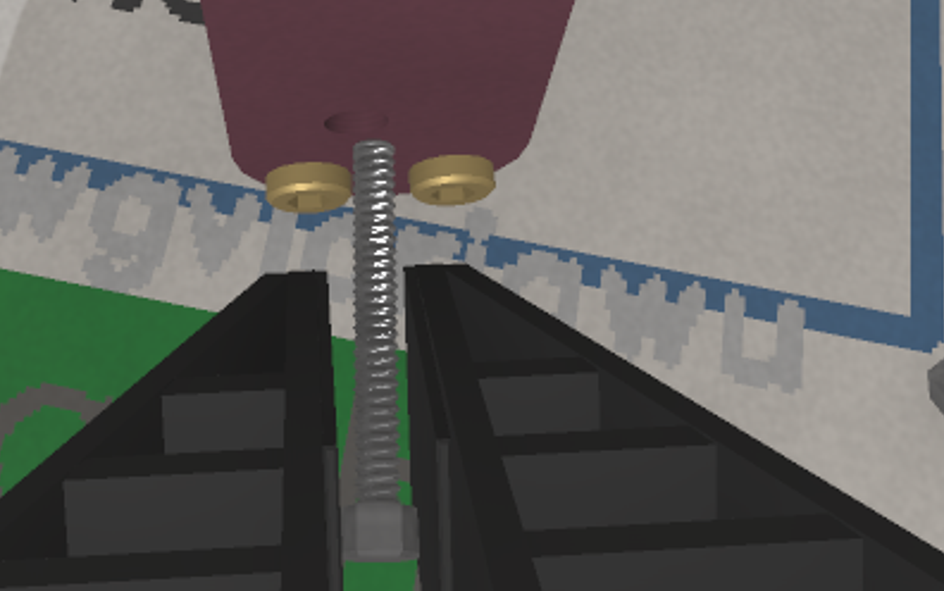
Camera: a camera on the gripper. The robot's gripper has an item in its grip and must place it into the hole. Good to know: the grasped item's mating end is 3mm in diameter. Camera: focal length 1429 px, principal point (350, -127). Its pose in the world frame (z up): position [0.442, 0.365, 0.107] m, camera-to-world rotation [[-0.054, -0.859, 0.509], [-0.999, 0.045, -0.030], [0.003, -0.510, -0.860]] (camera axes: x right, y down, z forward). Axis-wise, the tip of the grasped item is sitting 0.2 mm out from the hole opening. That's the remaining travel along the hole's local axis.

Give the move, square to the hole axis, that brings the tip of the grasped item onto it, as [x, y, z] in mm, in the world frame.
[0.0, 1.2, 4.1]
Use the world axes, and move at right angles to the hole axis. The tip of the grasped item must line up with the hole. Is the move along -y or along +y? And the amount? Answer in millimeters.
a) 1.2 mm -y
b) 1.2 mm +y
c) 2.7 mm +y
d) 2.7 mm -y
b
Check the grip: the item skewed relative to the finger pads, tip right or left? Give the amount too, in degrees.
Right, 2.8 degrees
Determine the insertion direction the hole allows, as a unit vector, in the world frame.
[1.00, 0.00, 0.00]
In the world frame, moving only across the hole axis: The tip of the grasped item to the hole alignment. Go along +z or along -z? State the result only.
+z
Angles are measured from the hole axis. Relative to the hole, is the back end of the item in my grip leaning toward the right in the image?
No
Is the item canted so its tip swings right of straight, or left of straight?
Right
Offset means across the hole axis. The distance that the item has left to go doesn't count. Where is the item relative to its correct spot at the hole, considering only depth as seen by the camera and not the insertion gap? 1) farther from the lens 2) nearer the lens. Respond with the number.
1
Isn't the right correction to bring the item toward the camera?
Yes
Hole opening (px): (356, 122)
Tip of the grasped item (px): (373, 146)
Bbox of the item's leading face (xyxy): [352, 138, 394, 153]
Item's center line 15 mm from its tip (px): (376, 370)
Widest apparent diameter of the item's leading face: 41 px
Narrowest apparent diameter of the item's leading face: 14 px
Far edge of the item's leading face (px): (373, 153)
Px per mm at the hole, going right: 15.0
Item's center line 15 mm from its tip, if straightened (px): (388, 370)
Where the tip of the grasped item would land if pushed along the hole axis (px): (373, 143)
